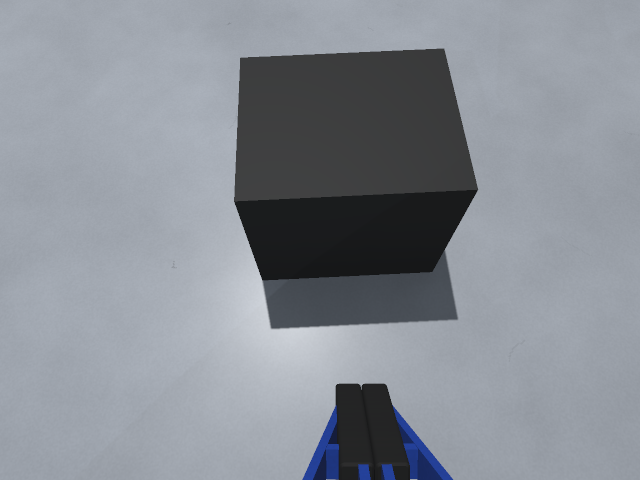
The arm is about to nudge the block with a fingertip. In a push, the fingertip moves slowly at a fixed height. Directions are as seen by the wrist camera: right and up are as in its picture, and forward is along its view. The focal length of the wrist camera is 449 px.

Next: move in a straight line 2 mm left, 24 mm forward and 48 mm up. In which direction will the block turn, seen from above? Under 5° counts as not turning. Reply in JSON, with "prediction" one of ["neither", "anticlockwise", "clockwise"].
{"prediction": "neither"}
